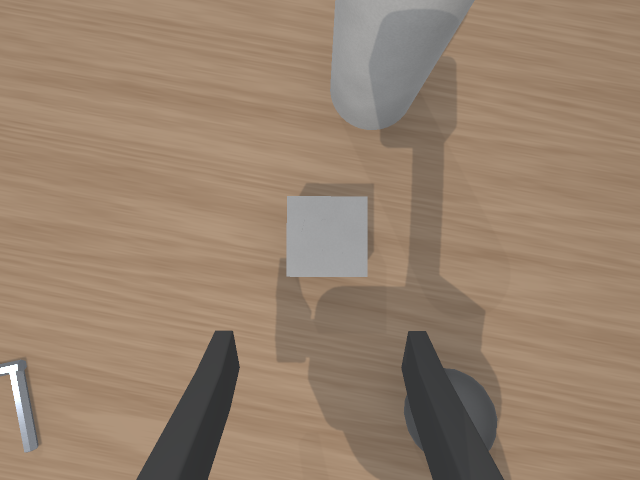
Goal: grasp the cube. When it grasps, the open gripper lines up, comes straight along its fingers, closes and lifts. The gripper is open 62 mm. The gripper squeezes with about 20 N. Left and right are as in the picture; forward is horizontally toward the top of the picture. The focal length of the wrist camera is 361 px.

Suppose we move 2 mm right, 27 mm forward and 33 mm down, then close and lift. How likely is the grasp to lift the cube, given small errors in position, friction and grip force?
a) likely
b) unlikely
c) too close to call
c

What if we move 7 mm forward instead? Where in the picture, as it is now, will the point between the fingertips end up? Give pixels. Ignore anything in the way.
(320, 331)

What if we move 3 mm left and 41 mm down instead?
(315, 327)
